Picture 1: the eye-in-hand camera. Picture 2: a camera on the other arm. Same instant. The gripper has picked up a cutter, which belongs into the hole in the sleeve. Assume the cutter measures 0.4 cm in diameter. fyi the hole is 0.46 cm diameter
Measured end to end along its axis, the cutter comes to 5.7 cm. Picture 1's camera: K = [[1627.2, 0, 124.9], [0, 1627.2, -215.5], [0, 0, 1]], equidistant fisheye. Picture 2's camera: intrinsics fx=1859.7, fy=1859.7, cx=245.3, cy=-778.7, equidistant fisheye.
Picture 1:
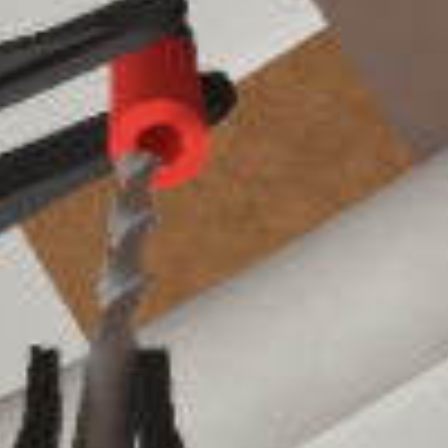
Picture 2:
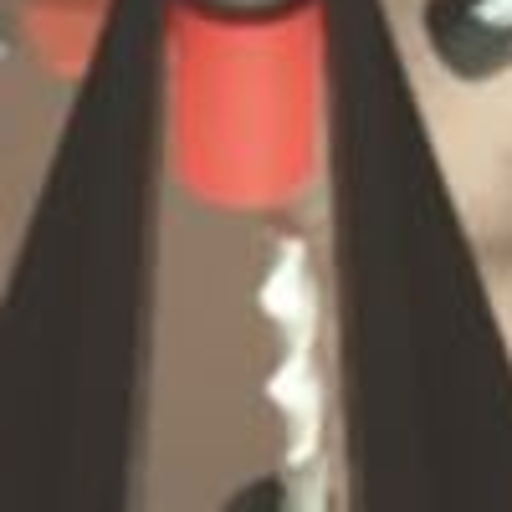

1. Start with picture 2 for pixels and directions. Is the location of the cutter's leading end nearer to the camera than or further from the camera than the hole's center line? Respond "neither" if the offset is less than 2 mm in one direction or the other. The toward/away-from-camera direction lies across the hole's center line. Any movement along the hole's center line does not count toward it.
neither
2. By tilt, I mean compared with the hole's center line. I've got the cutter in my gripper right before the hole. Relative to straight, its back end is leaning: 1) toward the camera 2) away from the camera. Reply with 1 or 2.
1
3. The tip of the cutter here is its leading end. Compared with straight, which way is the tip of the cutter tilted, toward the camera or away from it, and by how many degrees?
Away from the camera, 4°
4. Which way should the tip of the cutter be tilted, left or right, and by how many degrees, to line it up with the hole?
Right, 3 degrees
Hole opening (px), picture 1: [159, 145]
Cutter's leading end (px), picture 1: [142, 160]
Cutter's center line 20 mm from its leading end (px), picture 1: [126, 279]
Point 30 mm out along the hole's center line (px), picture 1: [172, 332]
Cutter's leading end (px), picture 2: [283, 225]
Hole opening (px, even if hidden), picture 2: [245, 154]
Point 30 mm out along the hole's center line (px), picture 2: [245, 420]
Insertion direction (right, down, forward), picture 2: [0.00, -0.95, -0.30]
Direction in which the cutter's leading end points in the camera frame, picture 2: [-0.06, -0.97, -0.24]
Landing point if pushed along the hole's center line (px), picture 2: [285, 160]
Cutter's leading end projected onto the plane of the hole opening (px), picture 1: [141, 126]
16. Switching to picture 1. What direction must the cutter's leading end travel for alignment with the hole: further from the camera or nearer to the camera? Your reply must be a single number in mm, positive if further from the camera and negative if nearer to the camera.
2
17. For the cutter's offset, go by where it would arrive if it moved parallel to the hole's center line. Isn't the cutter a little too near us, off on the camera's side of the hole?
Yes
